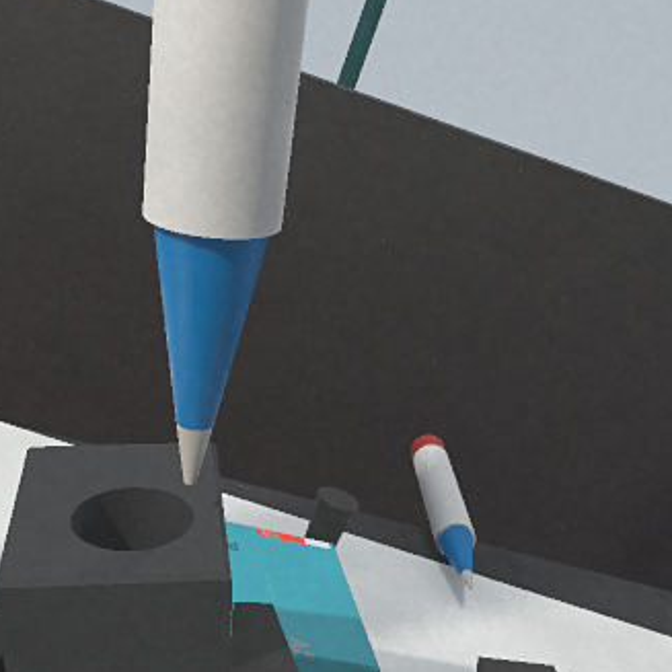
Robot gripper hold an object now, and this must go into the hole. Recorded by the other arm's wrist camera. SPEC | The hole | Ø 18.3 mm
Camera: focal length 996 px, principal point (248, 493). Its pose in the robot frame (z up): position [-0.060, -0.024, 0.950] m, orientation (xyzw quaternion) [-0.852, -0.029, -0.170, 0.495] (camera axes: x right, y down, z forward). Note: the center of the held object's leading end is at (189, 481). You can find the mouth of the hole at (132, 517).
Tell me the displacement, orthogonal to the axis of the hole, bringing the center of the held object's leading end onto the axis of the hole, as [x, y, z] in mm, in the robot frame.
[-8.2, 0.4, -2.7]
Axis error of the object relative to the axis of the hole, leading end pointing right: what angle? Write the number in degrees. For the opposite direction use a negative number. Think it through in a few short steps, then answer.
Leading end at (189, 481)
50 mm back along its center line: (220, 124)
If it were straight, that would be at (183, 123)
The difference has a component of 37.7 px right
At about 8.17 px/mm, that's 37.7 / 8.17 = 4.6 mm
Its back end leans asin(4.6 / 50) = 5° that way, so its leading end points left
So: -5
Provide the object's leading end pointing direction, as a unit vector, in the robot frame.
[0.22, -0.02, -0.98]
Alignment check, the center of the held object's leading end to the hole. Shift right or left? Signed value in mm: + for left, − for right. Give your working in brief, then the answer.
Leading end at (189, 481), hole at (132, 517)
Gap along the axis ≈ 5.8 mm
Pushed straight in, it lands at (190, 515)
Its miss has a component of 58.1 px right
Scale that way ≈ 6.72 px/mm
Offset = 58.1 / 6.72 = 8.6 mm
So: 8.6
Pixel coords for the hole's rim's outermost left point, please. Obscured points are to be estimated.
(70, 519)
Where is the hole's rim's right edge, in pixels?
(193, 515)
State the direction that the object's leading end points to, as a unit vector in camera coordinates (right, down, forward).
[-0.10, 0.87, 0.48]
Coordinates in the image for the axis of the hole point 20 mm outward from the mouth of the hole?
(126, 394)
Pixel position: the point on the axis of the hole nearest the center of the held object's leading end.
(130, 483)
